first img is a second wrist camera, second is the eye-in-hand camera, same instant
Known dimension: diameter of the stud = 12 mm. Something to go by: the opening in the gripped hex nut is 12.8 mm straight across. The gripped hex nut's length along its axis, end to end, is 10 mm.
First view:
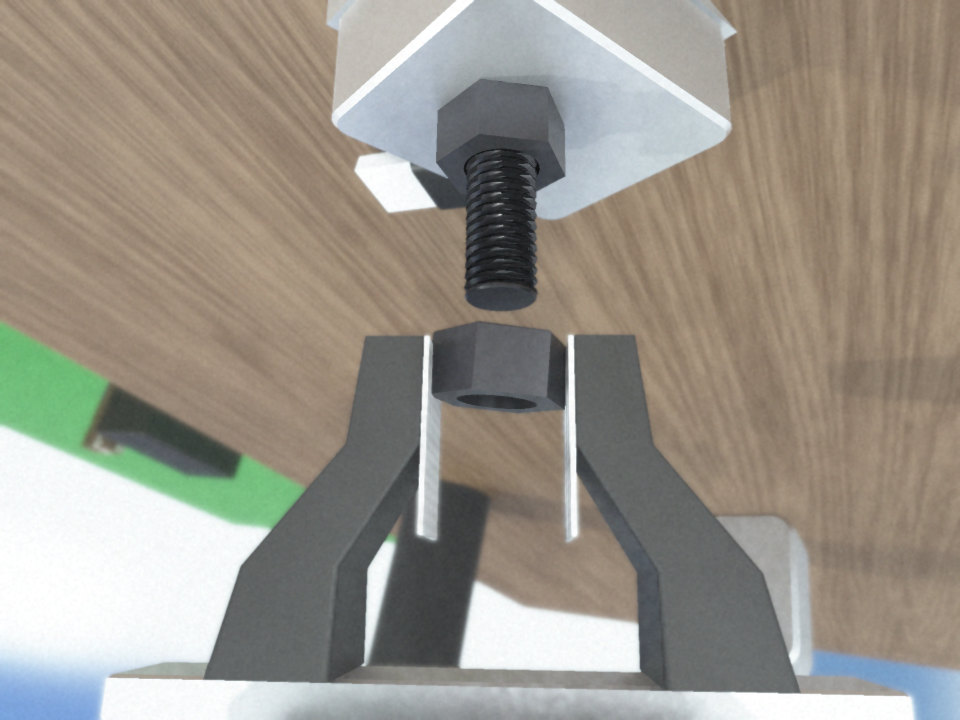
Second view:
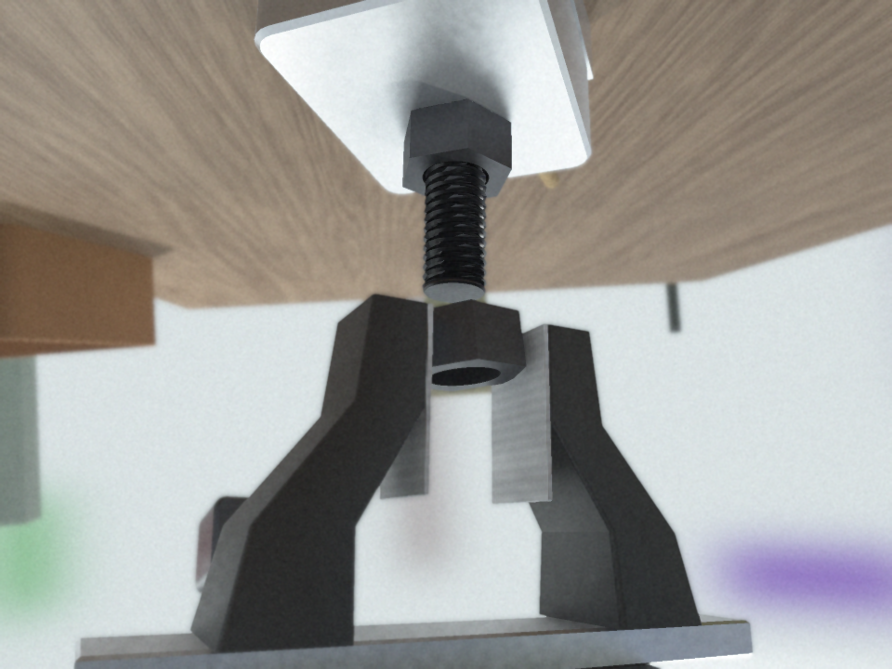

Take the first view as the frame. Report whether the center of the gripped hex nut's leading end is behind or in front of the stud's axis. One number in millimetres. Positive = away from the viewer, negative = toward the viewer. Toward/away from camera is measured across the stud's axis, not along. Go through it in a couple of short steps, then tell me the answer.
The first view: leading end at (502, 339), stud at (500, 299)
The second view: leading end at (458, 320), stud at (454, 293)
Let g be the gap along the axis, d the offset away from the first view's camera, and s the offset to the right in the first view
s ≈ 0.3 mm
In the first view it looks 6.3 mm out along the axis: 0.93 g + 0.35 d = 6.3
In the second view it looks 4.8 mm out along the axis: 0.94 g - 0.29 d - 0.16 s = 4.8
Solving: g = 5.9 mm, d = 2.4 mm
Final answer: 2.4
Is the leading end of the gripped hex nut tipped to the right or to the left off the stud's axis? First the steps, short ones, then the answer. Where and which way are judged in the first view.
Leading end at (502, 339)
10 mm back along its center line: (496, 400)
If it were straight, that would be at (501, 400)
The difference has a component of 4.7 px to the left
At about 6.39 px/mm, that's 4.7 / 6.39 = 0.7 mm
Its rear end leans asin(0.7 / 10) = 4° that way, so its leading end points to the right
Final answer: right
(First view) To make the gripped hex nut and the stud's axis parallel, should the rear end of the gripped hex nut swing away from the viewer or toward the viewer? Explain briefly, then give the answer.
If it were straight, the gripped hex nut would be seen about 72° from end-on
It's seen about 76° from end-on
Its rear end leans 76 - 72 = 4° away from the viewer, so its leading end points toward the viewer
Final answer: toward
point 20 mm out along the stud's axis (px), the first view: (499, 423)
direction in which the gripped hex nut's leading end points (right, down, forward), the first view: [0.09, -0.97, 0.21]
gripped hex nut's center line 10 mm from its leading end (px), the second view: (463, 375)
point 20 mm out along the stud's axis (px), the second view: (452, 401)
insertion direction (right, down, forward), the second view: [0.01, -0.96, 0.28]
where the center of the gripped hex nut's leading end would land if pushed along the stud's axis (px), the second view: (459, 289)
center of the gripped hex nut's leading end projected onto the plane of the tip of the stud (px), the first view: (502, 304)
